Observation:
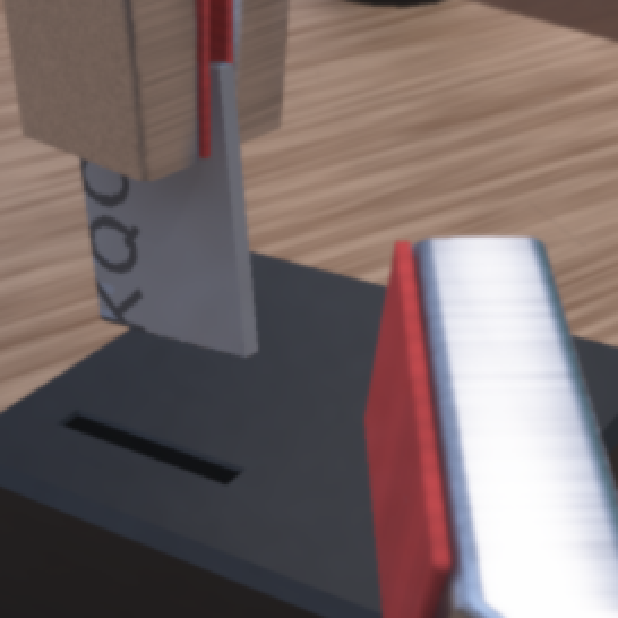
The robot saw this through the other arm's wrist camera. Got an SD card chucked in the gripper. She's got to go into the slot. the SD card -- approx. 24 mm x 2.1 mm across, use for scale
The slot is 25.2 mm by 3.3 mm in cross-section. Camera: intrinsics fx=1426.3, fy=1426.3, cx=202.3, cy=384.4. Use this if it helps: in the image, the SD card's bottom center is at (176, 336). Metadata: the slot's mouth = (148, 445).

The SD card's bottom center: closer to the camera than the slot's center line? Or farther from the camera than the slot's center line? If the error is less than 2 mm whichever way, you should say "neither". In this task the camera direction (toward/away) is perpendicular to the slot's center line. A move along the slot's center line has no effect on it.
Closer
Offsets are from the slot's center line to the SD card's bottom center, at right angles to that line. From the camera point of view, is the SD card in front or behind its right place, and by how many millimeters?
In front, 3.4 mm
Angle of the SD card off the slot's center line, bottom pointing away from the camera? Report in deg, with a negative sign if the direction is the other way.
-7
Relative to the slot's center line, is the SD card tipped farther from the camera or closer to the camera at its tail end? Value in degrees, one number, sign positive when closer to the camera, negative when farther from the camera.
-7
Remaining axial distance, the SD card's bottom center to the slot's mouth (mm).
16.9 mm
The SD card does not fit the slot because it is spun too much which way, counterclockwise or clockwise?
clockwise
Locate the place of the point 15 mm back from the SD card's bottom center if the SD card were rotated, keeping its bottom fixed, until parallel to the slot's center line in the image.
(171, 216)
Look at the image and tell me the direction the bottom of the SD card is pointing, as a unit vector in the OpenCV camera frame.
[0.10, 0.92, 0.38]
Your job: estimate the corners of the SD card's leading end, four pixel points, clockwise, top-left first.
(101, 321), (113, 315), (258, 352), (245, 359)
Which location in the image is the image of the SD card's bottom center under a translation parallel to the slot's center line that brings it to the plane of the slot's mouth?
(180, 458)
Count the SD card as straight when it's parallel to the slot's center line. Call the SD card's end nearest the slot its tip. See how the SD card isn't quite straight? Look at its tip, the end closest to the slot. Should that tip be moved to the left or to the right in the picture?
Left
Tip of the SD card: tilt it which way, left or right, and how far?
4° to the left
